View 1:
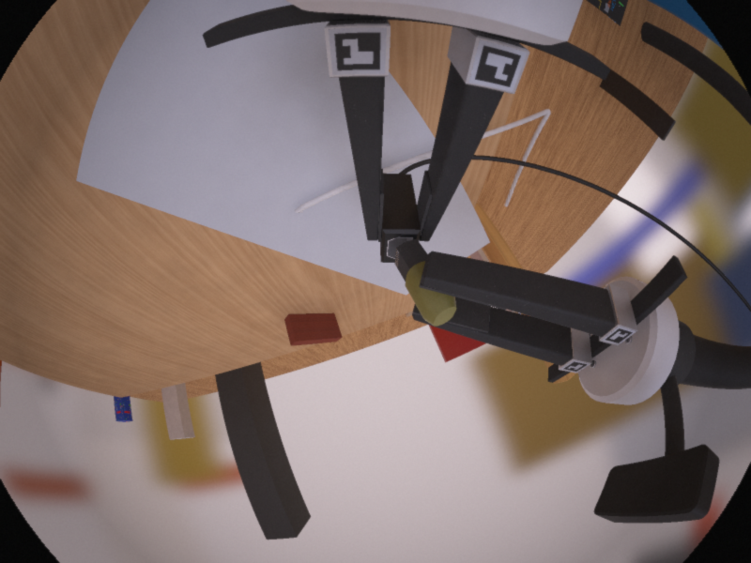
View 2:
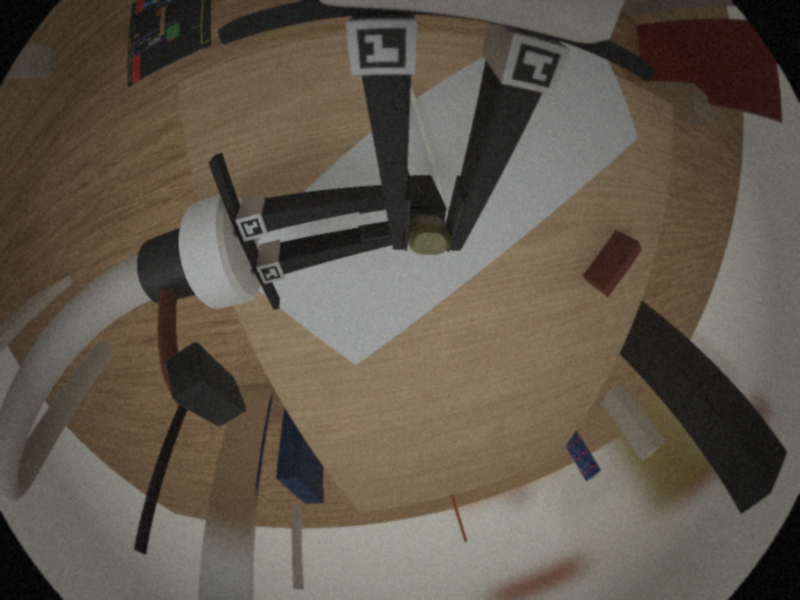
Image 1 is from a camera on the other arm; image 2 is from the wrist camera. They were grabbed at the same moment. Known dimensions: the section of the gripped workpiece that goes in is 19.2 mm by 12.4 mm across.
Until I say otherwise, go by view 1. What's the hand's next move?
Swing the gripped workpiece's back end 22 deg left and 4 deg away from the camera, pivoting on its tip. Shift the gripped workpiece 3 mm left. Then push it straight in.
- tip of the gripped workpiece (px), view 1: x=405, y=253
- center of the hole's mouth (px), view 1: x=399, y=248
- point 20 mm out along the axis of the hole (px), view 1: x=401, y=277
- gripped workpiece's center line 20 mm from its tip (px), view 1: x=421, y=278
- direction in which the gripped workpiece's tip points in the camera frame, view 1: [-0.36, -0.73, 0.58]
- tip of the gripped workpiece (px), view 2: x=423, y=222
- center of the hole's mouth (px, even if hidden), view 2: x=422, y=223
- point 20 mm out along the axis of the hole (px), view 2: x=428, y=241
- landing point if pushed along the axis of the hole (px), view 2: x=422, y=219
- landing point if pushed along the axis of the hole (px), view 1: x=404, y=248
